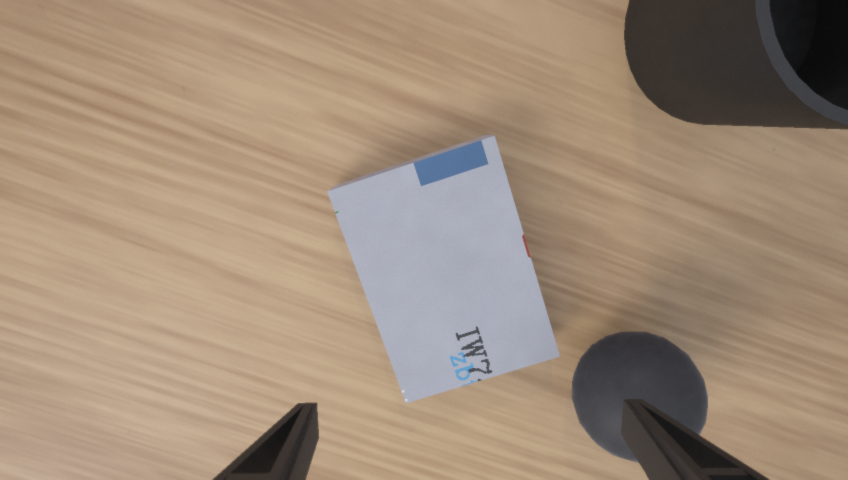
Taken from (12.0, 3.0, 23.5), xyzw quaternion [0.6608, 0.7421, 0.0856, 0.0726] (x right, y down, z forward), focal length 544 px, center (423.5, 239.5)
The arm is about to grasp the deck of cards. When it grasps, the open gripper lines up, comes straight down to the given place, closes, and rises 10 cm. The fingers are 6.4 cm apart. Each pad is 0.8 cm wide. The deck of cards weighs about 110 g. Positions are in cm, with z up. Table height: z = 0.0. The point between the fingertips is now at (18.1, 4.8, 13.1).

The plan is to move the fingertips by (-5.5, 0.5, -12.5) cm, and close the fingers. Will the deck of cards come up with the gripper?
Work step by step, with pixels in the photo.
Open fingertips: (395, 135) and (550, 134)
Their height above the table: 0.6 cm
Way in: clear.
The fingers overlap it by 1.3 cm from their tips.
They meet a corner or a slope.
That's too steep for friction to hold.
Answer: No.

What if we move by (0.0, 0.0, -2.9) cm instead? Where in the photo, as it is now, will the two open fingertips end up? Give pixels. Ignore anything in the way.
(338, 359) and (581, 356)

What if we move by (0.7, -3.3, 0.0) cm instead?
(157, 432) and (460, 428)
